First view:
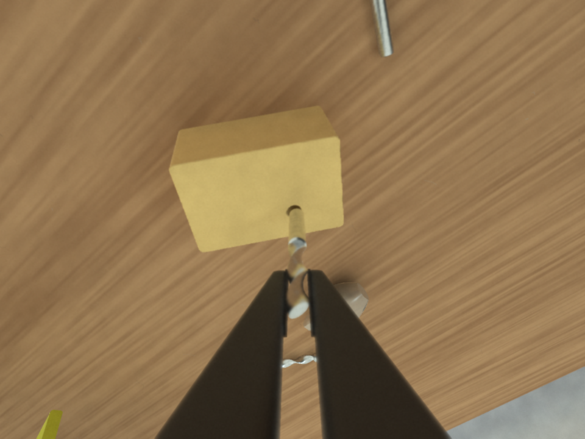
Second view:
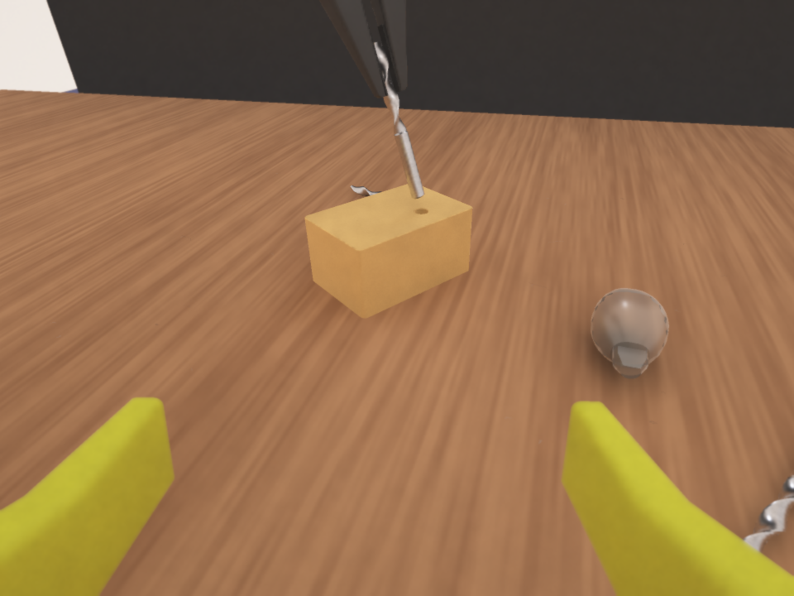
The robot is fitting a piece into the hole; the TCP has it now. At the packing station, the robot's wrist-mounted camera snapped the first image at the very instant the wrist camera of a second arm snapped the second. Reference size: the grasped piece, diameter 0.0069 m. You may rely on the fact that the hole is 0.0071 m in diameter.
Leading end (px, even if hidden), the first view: [296, 215]
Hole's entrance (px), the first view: [294, 211]
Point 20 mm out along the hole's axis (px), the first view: [301, 238]
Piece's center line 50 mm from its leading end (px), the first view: [297, 269]
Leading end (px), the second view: [418, 197]
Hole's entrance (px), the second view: [421, 211]
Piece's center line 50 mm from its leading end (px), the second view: [389, 94]
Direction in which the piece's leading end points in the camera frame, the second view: [0.28, 0.88, 0.39]
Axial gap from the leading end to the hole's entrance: 6.6 mm
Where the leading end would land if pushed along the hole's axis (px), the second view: [418, 209]
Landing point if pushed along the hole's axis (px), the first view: [294, 207]
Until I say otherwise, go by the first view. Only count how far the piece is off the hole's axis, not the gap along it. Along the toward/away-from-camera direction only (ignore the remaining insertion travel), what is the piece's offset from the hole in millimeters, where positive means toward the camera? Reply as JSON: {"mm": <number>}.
{"mm": 2.7}
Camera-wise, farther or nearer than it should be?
Nearer
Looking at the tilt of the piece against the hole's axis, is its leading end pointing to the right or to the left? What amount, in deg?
Right, 5°
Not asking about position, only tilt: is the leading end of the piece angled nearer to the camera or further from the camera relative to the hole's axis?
Further
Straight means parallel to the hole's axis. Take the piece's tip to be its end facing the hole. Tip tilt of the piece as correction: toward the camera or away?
As correction, the tip should be tilted 17° toward the camera.
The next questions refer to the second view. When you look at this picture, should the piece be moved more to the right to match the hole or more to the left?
right
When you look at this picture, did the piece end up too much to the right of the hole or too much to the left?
left
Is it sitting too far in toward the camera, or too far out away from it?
Too far out away from it
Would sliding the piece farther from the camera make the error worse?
Yes
